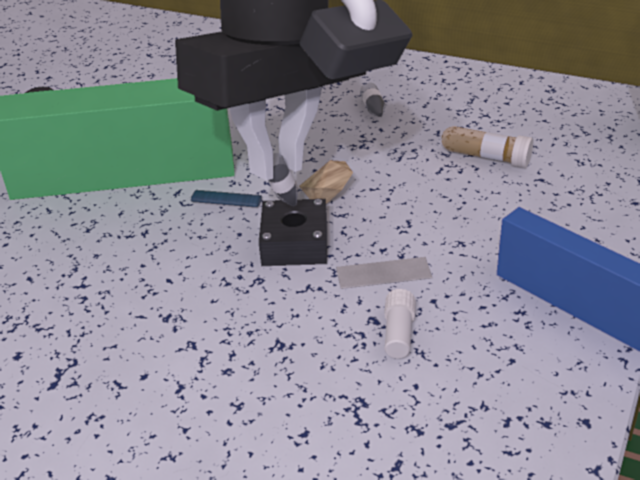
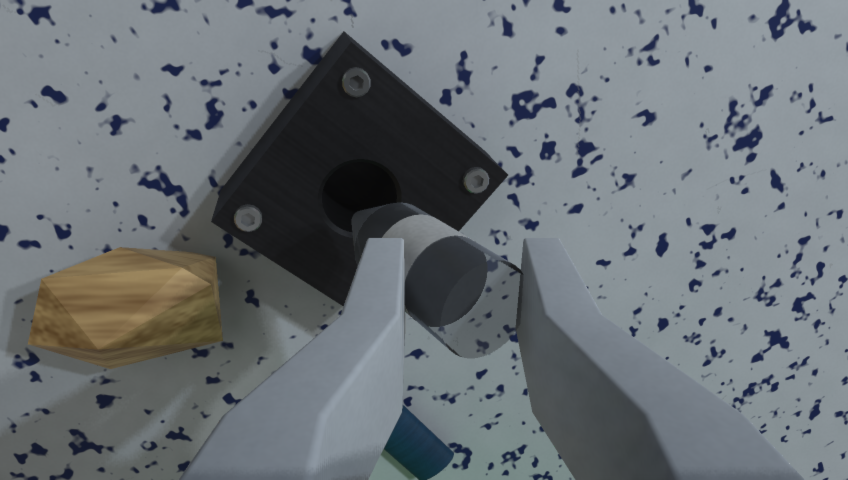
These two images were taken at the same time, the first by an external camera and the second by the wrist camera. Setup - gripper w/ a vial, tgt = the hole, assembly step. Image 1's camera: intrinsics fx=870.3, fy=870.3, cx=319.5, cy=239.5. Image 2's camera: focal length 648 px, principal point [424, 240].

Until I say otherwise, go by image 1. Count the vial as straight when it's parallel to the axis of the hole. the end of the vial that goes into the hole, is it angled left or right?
right

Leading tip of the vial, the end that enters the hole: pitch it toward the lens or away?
Toward the lens

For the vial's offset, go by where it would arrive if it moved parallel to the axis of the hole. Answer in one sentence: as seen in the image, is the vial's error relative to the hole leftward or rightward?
Its error is rightward.
